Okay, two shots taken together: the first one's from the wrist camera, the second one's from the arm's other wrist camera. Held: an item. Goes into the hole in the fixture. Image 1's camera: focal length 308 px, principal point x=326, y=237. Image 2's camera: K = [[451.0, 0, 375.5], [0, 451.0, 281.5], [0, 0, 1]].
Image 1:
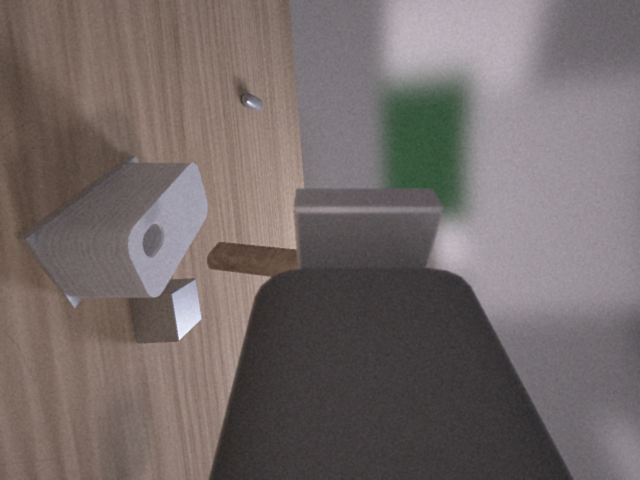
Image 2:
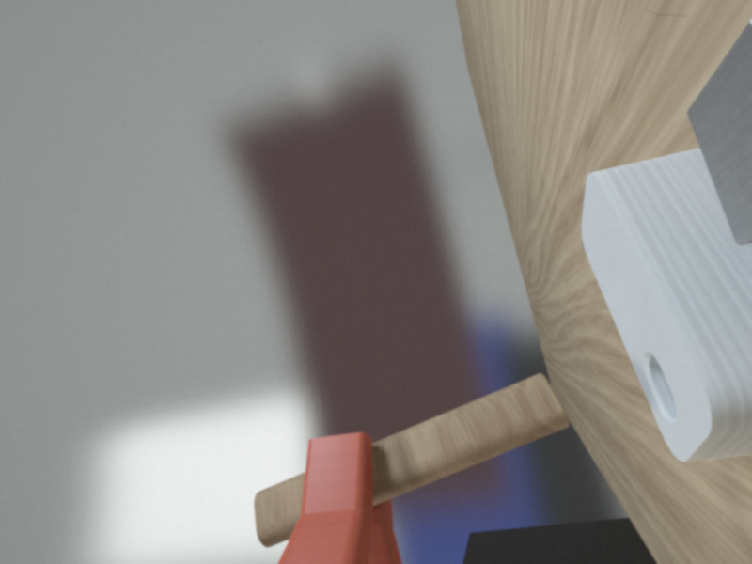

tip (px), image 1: x=215, y=255
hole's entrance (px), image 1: x=154, y=239
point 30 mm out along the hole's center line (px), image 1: x=232, y=239
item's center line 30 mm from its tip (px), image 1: x=287, y=263
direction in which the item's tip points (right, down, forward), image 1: [-0.97, -0.09, 0.23]
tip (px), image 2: x=555, y=398
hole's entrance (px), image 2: x=659, y=386
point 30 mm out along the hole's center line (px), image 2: x=521, y=405
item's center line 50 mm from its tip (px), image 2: x=350, y=482
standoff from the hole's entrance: 22.9 mm
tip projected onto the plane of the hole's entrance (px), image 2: x=669, y=383
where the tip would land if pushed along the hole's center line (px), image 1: x=157, y=255
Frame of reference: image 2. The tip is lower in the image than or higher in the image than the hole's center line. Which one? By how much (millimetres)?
higher, 0.4 mm
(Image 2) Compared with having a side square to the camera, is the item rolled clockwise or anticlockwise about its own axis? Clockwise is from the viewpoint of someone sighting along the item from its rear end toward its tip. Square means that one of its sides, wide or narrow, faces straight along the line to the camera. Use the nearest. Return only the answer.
anticlockwise
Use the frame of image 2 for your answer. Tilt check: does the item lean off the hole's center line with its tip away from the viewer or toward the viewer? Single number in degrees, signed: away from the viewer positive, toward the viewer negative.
1
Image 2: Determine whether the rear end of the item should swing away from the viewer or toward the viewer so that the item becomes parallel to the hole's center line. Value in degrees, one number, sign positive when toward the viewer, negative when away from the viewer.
-1
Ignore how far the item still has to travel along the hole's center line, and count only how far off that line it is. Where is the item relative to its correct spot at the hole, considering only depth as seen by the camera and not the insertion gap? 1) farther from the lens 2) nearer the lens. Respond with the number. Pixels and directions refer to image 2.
2
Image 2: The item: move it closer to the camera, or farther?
Farther
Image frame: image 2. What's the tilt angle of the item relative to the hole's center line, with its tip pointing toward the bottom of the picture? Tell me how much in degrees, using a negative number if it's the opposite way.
-14
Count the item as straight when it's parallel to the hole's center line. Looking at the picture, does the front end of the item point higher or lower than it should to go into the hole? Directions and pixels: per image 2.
higher
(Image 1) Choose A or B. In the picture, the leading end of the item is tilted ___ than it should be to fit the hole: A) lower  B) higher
B
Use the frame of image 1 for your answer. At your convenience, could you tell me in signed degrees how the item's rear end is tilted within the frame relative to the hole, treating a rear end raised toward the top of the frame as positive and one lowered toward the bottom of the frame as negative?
-5°
